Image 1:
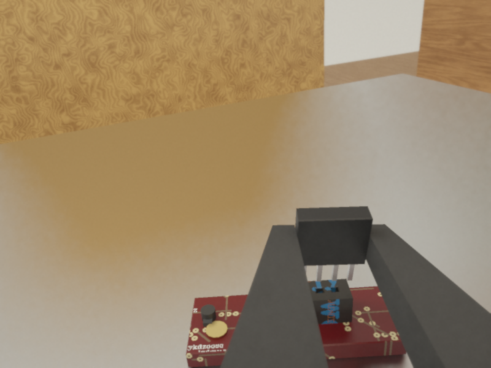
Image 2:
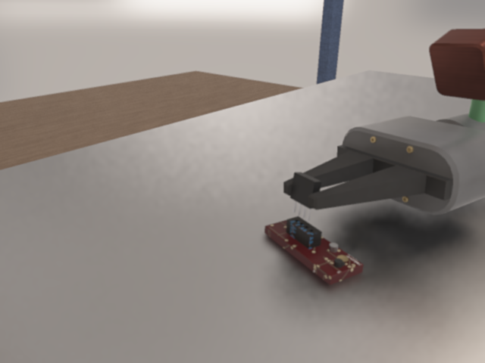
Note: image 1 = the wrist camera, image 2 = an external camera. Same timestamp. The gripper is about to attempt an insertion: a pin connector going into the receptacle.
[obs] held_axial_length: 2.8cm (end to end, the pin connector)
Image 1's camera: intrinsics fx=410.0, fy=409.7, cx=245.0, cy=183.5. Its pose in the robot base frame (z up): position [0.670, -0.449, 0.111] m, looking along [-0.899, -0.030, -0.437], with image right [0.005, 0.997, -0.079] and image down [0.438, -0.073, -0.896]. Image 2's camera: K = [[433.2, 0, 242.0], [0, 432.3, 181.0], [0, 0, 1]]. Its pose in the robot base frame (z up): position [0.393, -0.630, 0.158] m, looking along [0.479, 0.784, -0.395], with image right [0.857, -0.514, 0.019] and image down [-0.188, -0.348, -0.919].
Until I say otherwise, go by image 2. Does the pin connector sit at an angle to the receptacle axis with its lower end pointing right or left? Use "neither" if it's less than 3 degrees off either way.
left
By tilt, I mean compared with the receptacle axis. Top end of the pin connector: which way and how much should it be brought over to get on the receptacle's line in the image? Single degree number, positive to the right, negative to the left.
-4.8°
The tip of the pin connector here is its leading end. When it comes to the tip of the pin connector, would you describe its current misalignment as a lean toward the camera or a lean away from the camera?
Toward
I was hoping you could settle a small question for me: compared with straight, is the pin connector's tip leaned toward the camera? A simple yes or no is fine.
Yes
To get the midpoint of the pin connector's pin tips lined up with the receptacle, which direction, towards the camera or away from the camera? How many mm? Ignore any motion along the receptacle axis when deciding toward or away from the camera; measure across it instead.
towards, 4 mm
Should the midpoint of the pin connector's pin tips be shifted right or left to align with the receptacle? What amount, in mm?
right, 3 mm
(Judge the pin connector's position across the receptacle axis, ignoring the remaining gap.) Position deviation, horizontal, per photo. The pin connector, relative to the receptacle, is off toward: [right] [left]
Left
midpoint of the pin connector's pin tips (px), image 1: (326, 279)
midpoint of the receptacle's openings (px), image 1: (312, 290)
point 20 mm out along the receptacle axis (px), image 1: (311, 240)
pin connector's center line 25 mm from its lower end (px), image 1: (332, 220)
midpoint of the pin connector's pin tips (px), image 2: (300, 216)
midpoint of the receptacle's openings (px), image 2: (304, 225)
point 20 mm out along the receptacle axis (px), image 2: (306, 198)
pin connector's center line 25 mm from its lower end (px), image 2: (306, 181)
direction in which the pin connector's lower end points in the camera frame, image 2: [-0.12, 0.95, 0.28]
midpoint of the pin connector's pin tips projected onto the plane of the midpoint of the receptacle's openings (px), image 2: (300, 222)
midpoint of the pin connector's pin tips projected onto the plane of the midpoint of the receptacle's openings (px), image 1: (326, 290)
